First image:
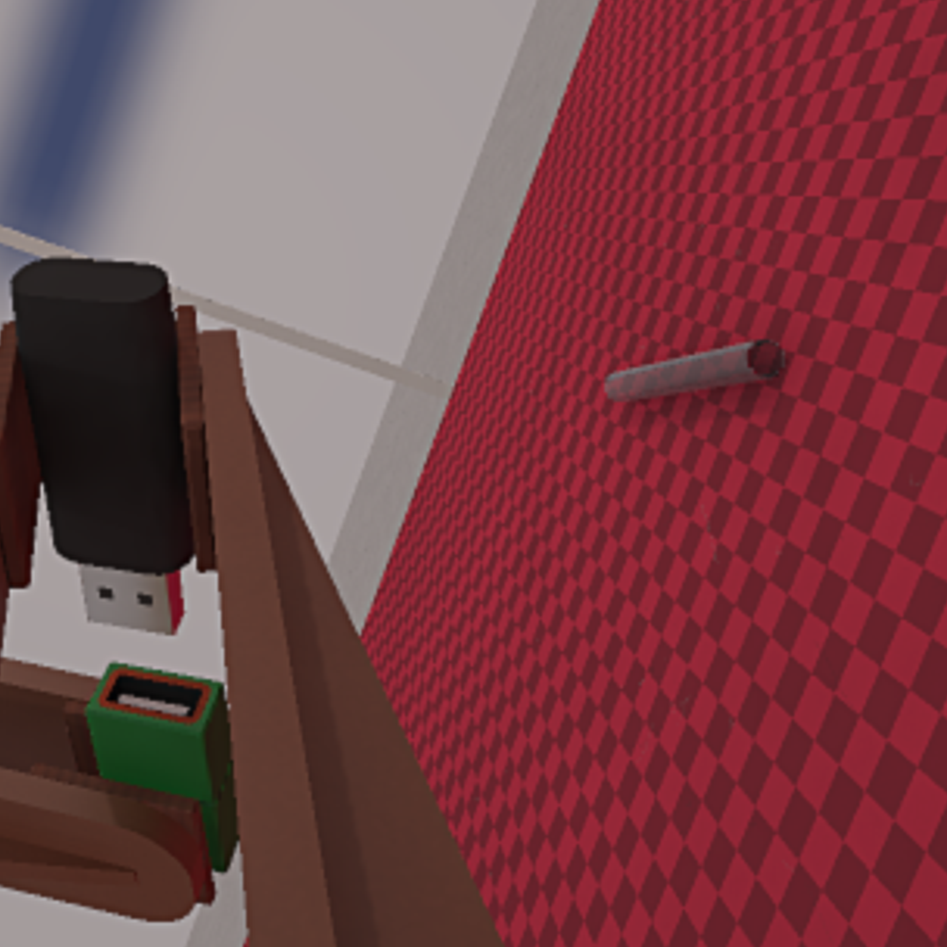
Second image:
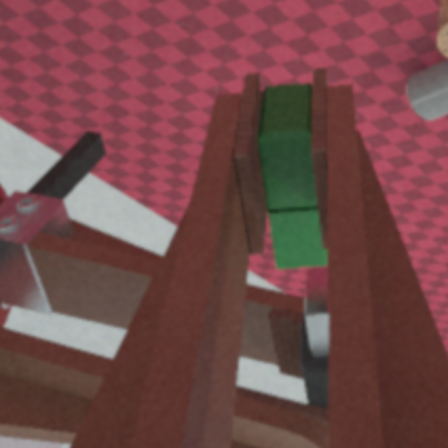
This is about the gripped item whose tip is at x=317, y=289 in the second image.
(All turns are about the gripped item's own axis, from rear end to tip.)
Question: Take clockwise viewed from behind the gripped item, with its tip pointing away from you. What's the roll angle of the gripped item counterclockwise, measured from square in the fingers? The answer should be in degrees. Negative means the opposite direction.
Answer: -20
